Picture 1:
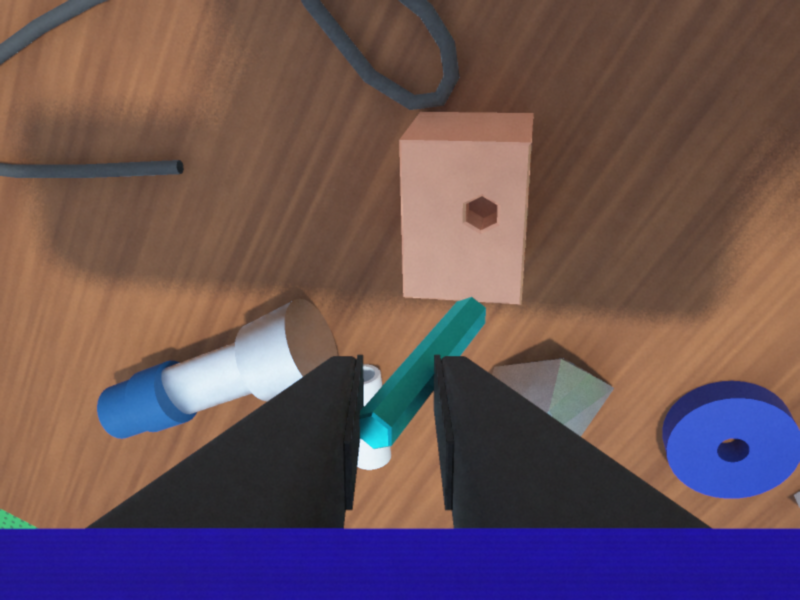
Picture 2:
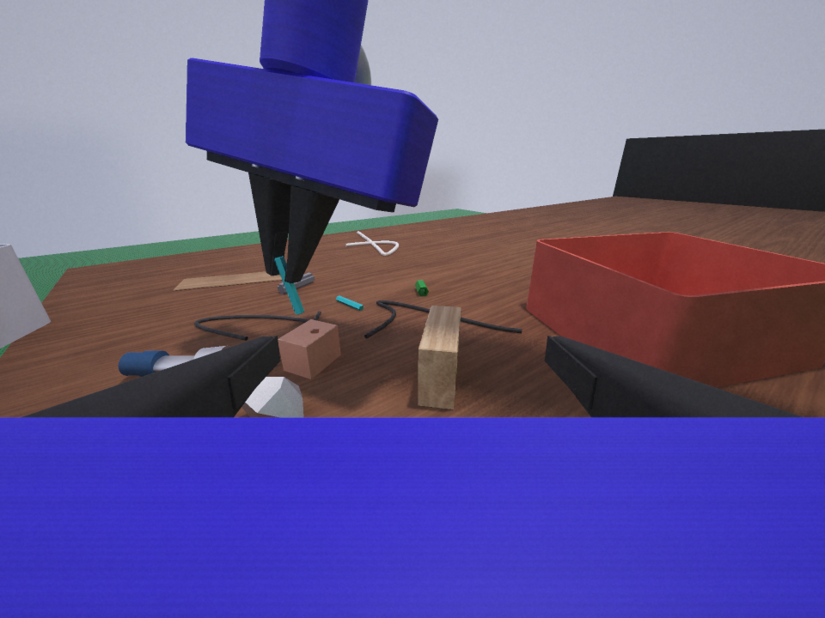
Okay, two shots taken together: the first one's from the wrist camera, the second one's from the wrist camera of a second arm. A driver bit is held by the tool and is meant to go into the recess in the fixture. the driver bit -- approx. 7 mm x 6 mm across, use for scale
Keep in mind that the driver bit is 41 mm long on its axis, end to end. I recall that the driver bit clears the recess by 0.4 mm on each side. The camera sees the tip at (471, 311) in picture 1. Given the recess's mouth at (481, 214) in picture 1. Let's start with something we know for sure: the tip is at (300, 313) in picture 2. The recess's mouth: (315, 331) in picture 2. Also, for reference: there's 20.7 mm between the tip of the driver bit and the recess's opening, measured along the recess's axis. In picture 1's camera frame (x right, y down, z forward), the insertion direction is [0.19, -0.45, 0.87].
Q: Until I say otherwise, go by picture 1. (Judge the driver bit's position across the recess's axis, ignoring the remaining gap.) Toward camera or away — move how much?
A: 12.3 mm toward the camera.
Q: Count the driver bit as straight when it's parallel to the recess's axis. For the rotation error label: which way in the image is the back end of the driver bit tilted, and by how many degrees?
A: Left, 15°
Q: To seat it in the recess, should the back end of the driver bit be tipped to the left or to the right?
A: right
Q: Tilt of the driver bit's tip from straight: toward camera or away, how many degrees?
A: Toward, 3°
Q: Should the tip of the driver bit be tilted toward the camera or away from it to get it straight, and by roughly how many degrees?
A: Away from the camera, 3°
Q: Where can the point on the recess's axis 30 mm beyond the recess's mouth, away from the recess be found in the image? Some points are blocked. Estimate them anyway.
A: (467, 272)
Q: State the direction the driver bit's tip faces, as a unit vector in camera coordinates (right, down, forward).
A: [0.44, -0.42, 0.79]
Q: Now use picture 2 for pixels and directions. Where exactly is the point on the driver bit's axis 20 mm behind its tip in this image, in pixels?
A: (290, 286)
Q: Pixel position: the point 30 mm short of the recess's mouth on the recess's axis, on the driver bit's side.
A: (310, 295)
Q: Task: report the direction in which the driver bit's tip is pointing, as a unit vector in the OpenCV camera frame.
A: [0.25, 0.92, 0.30]
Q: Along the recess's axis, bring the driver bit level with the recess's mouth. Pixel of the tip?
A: (304, 338)
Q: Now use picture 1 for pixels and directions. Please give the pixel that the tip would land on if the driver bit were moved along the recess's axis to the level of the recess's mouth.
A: (480, 268)
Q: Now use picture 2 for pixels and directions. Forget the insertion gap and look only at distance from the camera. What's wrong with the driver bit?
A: Too close to the camera.
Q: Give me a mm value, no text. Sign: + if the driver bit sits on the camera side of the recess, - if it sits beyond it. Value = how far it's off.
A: 9.1
